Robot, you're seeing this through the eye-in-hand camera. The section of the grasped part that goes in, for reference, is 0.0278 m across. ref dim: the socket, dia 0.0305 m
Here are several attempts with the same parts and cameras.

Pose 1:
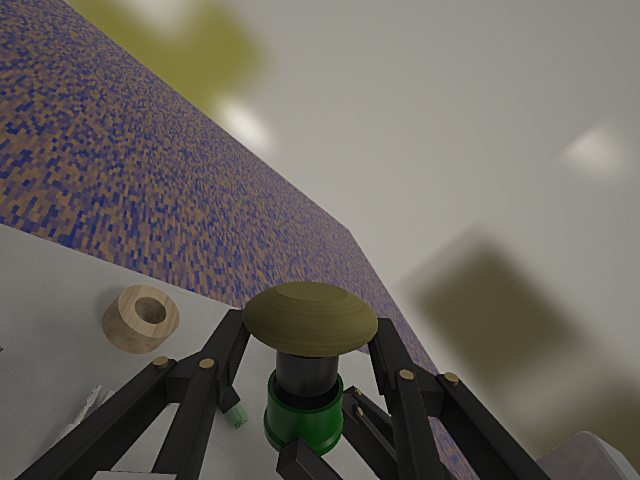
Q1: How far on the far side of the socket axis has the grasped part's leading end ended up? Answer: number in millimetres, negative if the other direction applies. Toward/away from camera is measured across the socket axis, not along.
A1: 0.0
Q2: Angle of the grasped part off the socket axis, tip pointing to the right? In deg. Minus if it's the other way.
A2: 0
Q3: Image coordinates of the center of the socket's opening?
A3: (305, 383)
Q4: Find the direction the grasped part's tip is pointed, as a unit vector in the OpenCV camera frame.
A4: [-0.07, 0.96, 0.29]

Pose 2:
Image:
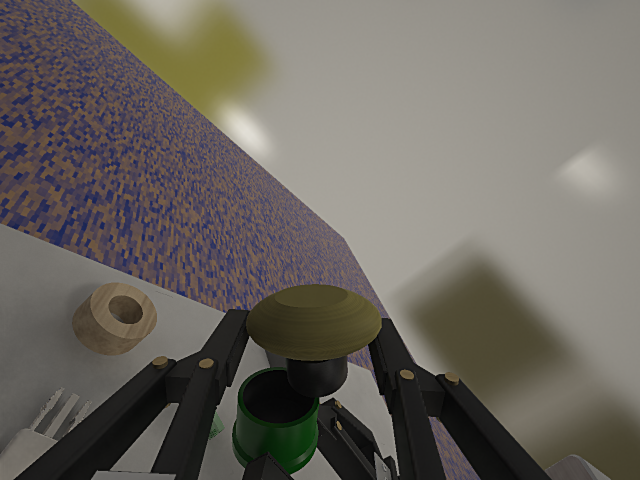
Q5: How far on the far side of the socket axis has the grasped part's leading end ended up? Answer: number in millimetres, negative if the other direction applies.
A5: 11.7
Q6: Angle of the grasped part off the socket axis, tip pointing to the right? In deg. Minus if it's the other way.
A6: 10
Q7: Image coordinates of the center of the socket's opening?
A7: (279, 393)
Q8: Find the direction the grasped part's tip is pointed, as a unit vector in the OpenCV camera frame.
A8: [0.06, 0.92, 0.38]

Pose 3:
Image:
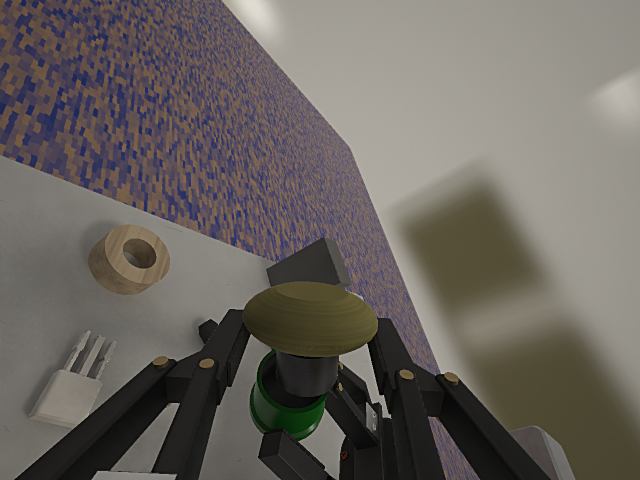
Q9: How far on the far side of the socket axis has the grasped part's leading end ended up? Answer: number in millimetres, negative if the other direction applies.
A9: -1.3
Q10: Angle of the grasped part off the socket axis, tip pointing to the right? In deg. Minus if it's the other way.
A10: 11
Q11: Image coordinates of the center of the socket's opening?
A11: (294, 376)
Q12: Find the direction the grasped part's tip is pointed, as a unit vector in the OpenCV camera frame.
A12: [-0.07, 0.96, 0.29]

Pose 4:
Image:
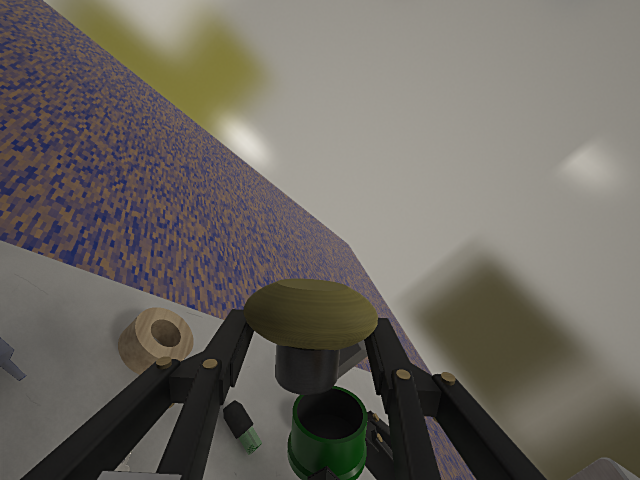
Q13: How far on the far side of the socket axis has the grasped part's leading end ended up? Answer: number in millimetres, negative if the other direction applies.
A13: -2.3
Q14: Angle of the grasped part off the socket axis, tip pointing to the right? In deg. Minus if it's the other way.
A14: 0
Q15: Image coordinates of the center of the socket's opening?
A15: (329, 411)
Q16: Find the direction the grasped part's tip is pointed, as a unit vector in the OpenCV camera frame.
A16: [-0.07, 0.99, 0.12]

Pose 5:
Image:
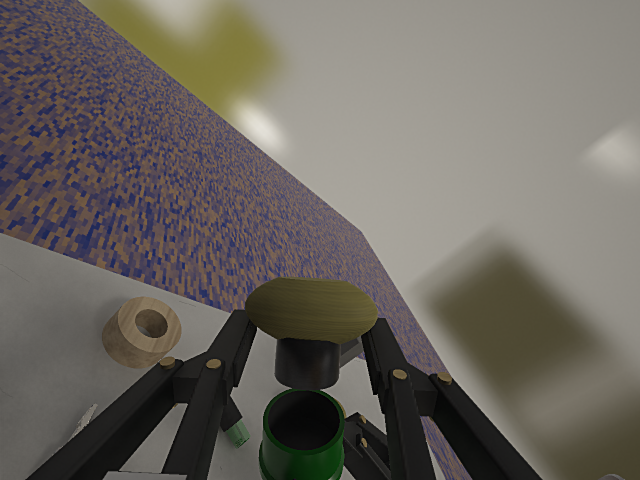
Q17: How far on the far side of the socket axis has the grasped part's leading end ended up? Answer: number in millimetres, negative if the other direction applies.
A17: 6.1
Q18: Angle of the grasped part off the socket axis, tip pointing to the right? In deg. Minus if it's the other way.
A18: 0
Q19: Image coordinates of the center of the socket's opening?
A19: (304, 417)
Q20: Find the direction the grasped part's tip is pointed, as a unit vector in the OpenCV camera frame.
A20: [-0.07, 1.00, -0.05]

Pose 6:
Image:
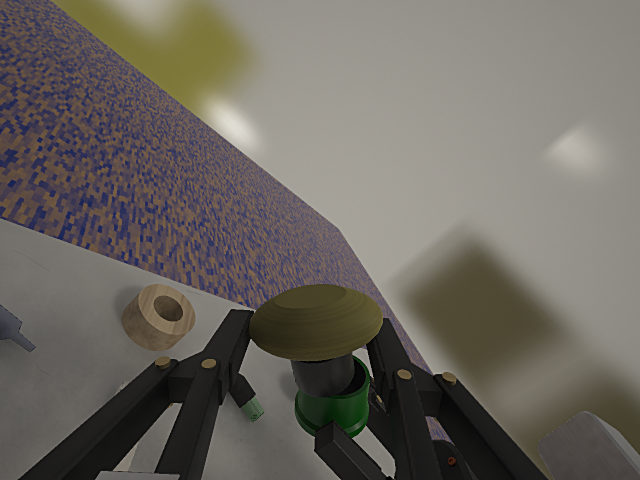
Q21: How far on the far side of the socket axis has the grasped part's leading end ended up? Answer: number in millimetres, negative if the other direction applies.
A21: -8.7
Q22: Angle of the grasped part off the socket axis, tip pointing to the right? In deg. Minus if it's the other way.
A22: 12
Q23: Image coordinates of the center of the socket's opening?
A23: (334, 371)
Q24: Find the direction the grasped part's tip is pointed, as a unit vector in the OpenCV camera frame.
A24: [0.15, 0.92, 0.37]

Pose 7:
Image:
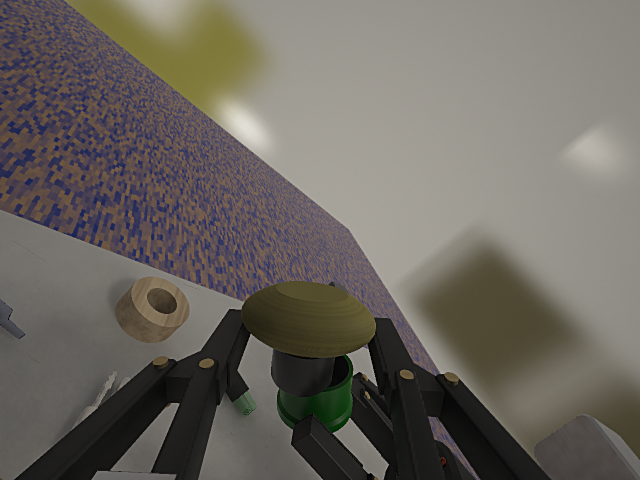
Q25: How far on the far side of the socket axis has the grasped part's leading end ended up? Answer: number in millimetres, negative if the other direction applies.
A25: -8.3
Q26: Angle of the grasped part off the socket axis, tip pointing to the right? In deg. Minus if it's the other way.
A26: -3
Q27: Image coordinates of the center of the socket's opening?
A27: (317, 364)
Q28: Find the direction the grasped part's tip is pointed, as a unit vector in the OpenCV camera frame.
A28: [-0.12, 0.95, 0.29]

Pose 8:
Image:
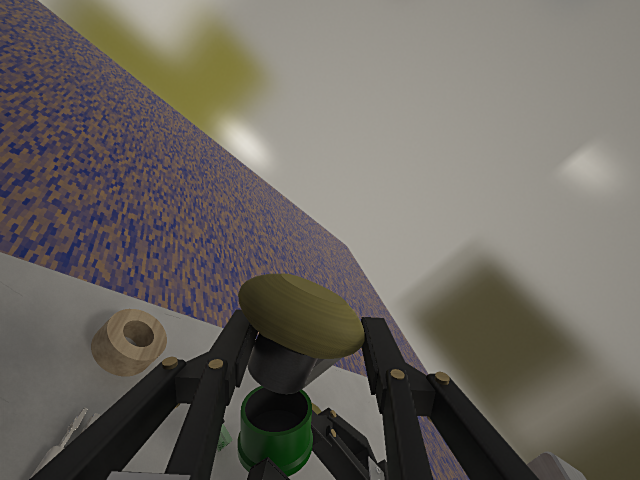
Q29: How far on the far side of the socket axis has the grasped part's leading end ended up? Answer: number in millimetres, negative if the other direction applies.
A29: -9.1
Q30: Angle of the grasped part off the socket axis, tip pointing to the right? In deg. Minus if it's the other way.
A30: -21
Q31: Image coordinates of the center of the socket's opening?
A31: (276, 406)
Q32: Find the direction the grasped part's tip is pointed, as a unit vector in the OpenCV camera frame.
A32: [-0.41, 0.90, 0.14]
